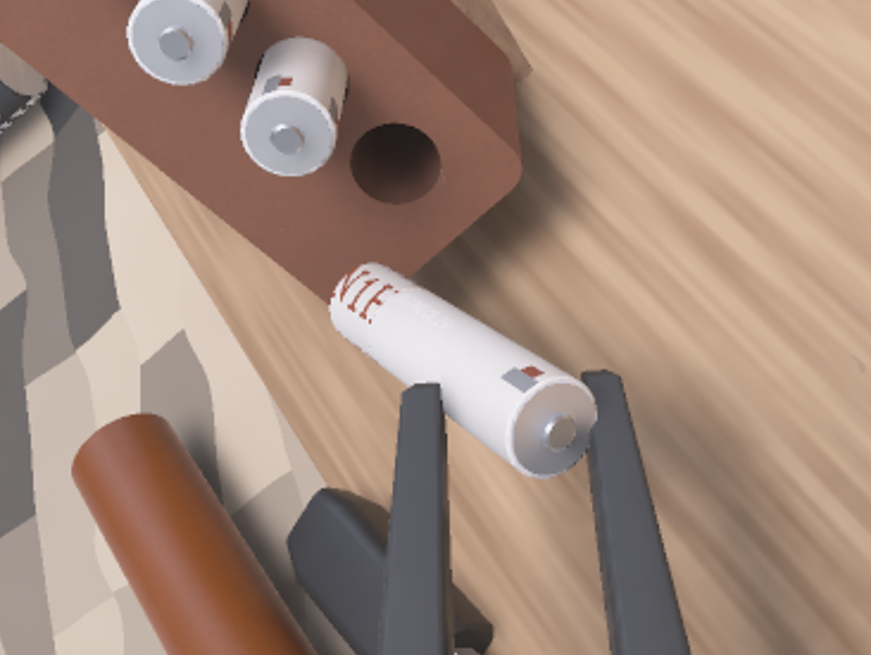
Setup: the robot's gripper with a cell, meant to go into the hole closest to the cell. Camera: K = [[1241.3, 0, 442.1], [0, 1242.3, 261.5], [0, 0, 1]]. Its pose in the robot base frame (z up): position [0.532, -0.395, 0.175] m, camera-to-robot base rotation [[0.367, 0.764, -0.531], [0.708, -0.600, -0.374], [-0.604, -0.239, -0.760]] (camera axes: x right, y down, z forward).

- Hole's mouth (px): x=395, y=164
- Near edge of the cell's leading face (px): x=365, y=264
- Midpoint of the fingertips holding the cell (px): x=511, y=398
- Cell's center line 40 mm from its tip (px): x=532, y=414
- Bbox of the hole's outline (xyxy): [350, 123, 440, 204]
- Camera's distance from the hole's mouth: 15.5 cm
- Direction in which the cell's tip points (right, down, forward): [-0.46, -0.25, 0.85]
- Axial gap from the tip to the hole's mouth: 7.2 mm
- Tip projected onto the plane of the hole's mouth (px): x=370, y=272
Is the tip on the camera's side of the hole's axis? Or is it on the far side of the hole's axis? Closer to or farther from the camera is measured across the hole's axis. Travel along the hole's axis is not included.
Far side
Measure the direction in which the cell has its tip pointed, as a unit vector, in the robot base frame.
[-0.81, -0.50, -0.31]
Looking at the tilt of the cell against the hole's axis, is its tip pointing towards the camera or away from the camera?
Away
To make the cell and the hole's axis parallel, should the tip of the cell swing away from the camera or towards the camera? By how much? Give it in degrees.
Towards, 18 degrees
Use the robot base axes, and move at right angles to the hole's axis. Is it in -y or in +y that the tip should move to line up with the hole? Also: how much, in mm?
+y, 13.8 mm
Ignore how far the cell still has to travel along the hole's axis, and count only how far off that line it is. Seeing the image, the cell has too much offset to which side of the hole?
The left
